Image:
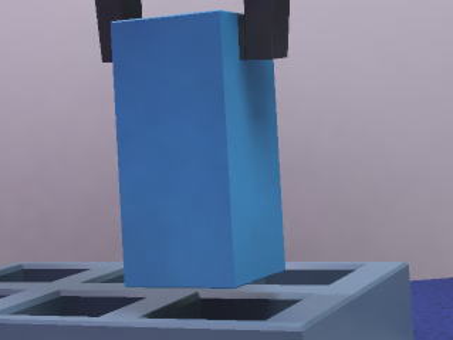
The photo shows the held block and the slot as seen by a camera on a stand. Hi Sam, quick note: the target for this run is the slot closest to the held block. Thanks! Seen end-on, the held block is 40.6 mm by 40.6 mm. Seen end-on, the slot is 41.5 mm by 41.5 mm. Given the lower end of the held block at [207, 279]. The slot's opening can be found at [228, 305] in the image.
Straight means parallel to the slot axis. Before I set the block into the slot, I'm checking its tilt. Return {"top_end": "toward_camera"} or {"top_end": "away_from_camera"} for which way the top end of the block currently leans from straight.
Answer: {"top_end": "away_from_camera"}
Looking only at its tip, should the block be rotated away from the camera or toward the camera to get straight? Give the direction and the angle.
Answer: Away from the camera, 2°
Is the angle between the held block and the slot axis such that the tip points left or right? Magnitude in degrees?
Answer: left, 1°
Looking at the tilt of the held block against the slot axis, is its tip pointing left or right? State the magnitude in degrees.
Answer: left, 1°
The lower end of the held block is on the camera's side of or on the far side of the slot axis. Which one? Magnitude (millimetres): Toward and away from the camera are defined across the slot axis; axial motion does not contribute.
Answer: Unclear from this view: somewhere between 1.0 mm to the far side and 12.0 mm to the far side. A closer look or another angle would help.
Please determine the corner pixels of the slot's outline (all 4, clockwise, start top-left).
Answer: [144, 316], [200, 292], [307, 293], [261, 319]
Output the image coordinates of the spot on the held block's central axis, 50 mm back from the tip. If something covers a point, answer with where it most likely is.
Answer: [199, 131]
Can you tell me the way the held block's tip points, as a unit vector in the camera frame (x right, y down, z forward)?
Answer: [0.06, 1.00, -0.02]
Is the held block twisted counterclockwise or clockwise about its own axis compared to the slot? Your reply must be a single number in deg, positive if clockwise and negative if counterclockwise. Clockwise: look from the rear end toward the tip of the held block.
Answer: 1
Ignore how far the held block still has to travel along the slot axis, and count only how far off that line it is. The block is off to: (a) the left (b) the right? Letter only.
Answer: a
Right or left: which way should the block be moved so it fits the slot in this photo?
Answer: right
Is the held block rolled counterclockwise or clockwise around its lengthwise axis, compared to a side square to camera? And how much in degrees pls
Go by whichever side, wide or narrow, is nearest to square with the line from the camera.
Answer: clockwise, 28°
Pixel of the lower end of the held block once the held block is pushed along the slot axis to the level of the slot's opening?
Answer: [209, 304]
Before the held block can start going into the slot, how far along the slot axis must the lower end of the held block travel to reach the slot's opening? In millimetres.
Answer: 8.6 mm
